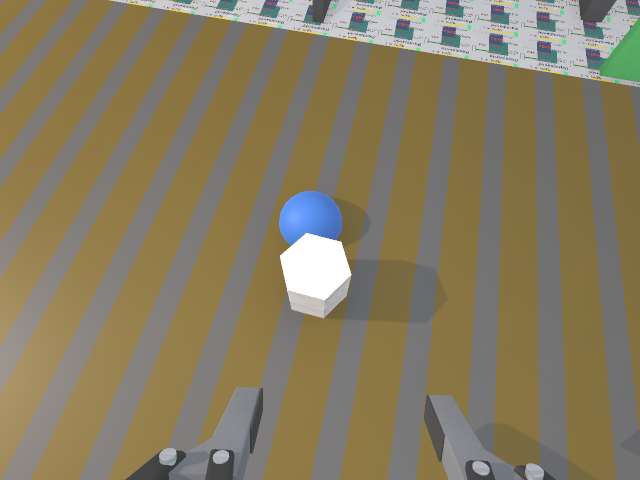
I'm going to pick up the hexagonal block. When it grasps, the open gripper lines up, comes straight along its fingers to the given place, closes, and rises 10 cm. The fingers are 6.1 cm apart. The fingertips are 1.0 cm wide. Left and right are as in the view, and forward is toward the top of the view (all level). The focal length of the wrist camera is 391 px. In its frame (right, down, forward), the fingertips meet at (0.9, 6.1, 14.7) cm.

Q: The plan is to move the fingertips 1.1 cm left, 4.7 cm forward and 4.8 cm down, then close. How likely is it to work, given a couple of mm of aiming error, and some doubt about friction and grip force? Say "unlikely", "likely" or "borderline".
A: unlikely

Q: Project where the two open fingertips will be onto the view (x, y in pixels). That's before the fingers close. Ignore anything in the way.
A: (258, 312) and (371, 316)

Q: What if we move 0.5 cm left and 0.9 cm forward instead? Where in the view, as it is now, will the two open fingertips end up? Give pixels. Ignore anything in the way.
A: (250, 374) and (408, 381)
